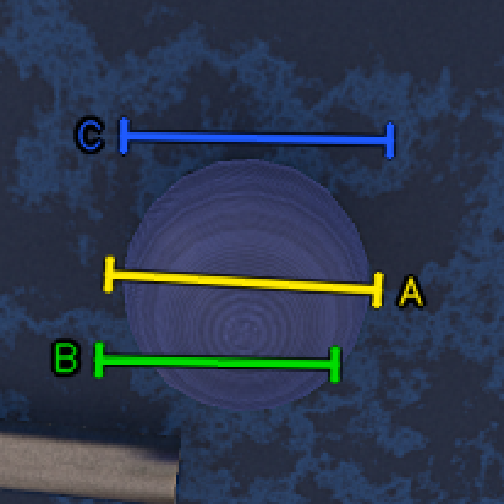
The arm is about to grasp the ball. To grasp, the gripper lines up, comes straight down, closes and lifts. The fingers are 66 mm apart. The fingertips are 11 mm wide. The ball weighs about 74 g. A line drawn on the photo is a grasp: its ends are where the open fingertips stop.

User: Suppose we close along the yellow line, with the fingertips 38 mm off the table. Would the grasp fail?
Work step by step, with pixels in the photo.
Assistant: Open fingertips: [109, 274] and [377, 290]
Way in: clear.
The fingers overlap it by 24 mm from their tips.
Width at the pads: 59 mm
Once gripped, the pads press on it about 10° from head-on.
Weight: about 74 g
Center of mass: [245, 288], 4 mm horizontally from the middle of where it's gripped
The pads can hold that.
Answer: No
